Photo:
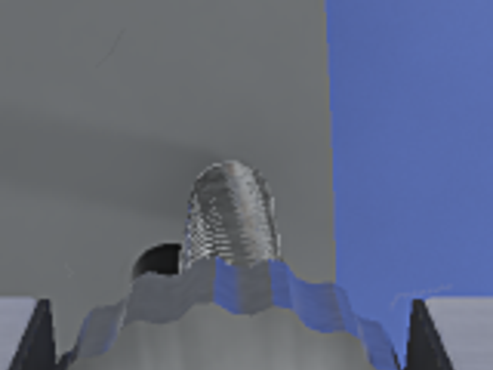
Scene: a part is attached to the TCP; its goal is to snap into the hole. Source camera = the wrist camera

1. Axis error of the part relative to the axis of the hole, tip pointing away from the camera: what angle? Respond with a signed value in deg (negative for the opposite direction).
0
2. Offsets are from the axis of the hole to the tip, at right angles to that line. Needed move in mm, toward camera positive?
-13.3 mm
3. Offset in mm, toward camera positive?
13.3 mm
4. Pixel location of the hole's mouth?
x=171, y=287
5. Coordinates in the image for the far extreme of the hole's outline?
x=168, y=325
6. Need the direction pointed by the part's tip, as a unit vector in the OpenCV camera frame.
[0.00, -0.39, 0.92]
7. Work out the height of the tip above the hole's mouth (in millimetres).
2.3
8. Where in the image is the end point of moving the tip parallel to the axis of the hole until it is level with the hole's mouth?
x=230, y=193
